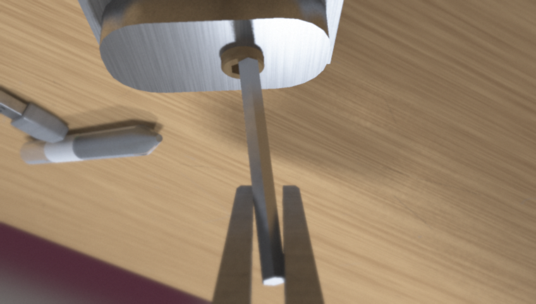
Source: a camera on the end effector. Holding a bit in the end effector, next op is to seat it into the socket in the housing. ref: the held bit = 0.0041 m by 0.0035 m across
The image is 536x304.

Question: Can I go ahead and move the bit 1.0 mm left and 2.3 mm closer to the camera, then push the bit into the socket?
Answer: No. That move goes the wrong way. Tilt the bit's rear end 3 deg left and 8 deg farther from the camera, pivoting on its leading end. Move the bit 1.0 mm left and 2.3 mm farther from the camera. Then slide it straight in.
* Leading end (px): (248, 63)
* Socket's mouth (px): (242, 68)
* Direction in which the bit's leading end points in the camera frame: [-0.11, -0.85, 0.51]
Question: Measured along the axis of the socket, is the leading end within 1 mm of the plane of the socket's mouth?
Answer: Yes
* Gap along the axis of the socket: 0.4 mm
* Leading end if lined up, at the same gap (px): (242, 70)
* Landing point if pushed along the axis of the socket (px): (248, 62)
